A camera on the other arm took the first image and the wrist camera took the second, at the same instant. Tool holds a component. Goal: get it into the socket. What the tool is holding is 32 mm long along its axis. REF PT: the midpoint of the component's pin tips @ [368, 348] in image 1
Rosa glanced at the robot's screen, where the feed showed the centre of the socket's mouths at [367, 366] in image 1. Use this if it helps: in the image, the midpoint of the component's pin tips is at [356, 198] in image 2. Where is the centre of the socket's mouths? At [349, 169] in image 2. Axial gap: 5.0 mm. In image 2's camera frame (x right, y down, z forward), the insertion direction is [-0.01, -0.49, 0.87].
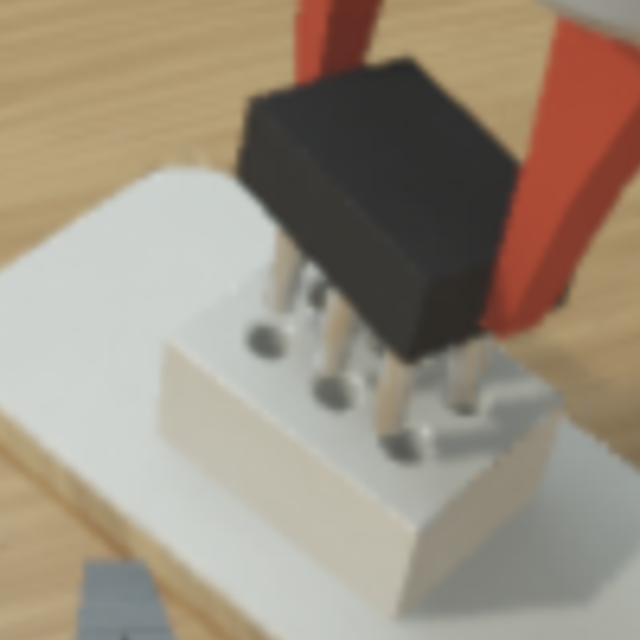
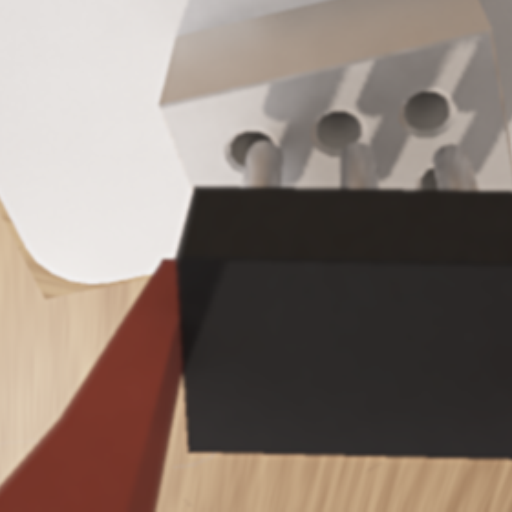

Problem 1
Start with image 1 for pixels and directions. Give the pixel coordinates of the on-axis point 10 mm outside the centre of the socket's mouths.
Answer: [378, 315]

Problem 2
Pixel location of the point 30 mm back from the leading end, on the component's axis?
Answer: [415, 169]

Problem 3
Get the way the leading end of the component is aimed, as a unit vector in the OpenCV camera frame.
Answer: [-0.14, 0.70, 0.70]

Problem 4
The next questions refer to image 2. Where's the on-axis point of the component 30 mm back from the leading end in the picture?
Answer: [365, 353]

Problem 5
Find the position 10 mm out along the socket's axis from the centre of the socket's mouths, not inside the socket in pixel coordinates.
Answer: [353, 214]

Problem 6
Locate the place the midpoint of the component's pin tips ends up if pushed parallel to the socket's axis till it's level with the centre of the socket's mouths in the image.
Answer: [353, 176]

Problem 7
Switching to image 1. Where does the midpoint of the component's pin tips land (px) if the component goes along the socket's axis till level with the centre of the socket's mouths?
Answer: [363, 373]

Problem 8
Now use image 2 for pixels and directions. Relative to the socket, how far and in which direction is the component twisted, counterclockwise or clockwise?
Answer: It's twisted 14° clockwise.

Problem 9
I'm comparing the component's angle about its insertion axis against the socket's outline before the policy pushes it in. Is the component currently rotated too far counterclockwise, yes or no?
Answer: No.

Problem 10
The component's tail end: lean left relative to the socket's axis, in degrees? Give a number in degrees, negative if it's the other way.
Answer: 1

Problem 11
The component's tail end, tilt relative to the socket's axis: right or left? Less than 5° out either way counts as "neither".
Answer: neither

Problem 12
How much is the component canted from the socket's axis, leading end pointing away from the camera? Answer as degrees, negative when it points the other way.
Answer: 6

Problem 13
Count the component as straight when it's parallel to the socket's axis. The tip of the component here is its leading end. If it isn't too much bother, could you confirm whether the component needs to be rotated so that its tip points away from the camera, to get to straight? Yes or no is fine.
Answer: No

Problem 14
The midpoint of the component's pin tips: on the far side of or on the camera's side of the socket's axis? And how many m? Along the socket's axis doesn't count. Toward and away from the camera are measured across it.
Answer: Far side, 0.001 m

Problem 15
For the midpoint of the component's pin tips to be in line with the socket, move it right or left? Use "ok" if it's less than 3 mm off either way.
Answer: ok

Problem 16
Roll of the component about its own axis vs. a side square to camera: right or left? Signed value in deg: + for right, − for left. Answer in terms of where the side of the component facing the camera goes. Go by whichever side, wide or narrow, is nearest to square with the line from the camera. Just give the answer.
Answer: 5

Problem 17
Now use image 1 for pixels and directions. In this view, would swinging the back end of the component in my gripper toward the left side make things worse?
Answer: No

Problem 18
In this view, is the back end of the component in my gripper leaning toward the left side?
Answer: No
